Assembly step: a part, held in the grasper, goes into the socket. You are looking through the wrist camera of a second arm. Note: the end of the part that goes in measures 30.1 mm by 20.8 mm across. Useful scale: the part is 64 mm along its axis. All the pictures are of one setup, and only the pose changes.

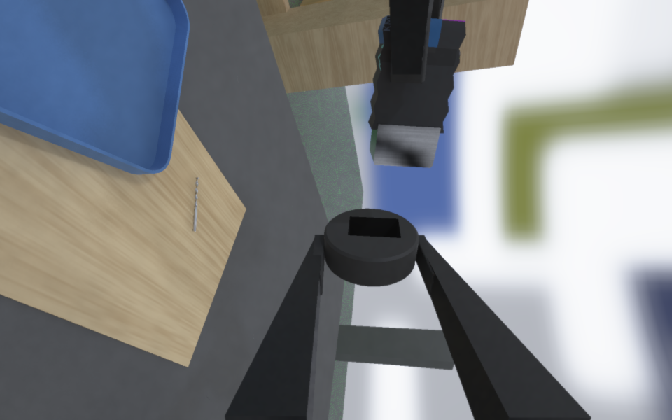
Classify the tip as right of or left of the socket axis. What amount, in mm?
Right, 10.8 mm
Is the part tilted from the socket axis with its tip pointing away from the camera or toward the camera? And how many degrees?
Toward, 2°
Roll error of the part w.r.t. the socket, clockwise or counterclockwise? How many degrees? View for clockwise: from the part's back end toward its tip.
Counterclockwise, 6°
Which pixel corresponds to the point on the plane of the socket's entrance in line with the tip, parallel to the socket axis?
x=392, y=228
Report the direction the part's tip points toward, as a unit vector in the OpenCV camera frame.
[-0.06, 0.88, 0.47]

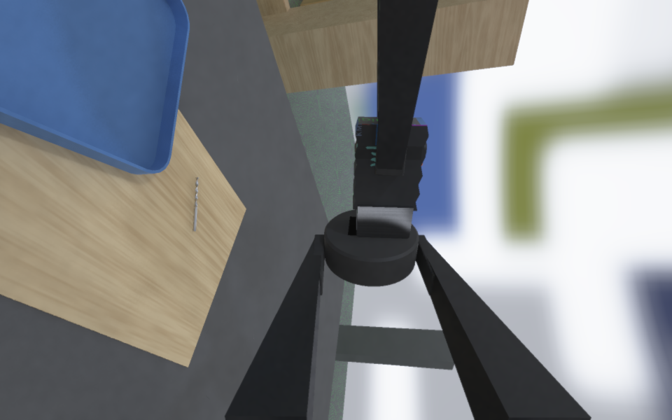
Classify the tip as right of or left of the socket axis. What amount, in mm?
Right, 4.5 mm
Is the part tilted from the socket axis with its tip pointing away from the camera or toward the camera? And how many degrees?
0°
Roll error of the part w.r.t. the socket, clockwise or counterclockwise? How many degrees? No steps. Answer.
Counterclockwise, 3°
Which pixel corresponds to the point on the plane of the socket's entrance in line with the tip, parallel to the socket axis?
x=381, y=228
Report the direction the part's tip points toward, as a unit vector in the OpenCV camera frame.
[0.00, 0.87, 0.50]

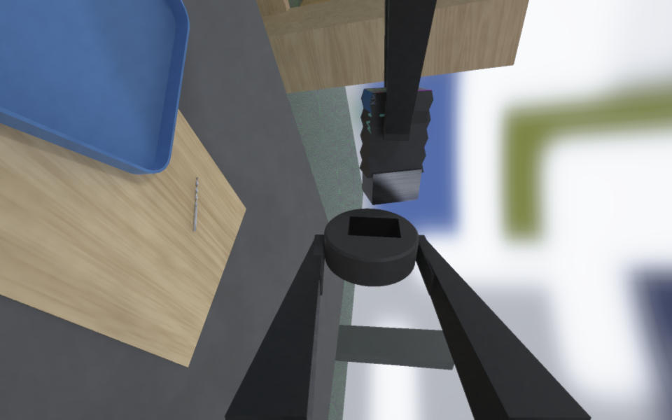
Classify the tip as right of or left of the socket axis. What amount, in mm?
Right, 7.7 mm
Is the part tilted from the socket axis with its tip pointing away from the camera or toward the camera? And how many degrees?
0°
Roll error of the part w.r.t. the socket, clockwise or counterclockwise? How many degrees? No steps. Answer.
Counterclockwise, 18°
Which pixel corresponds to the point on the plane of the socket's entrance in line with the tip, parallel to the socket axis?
x=387, y=211
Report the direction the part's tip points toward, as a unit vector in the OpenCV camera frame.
[0.02, 0.87, 0.49]
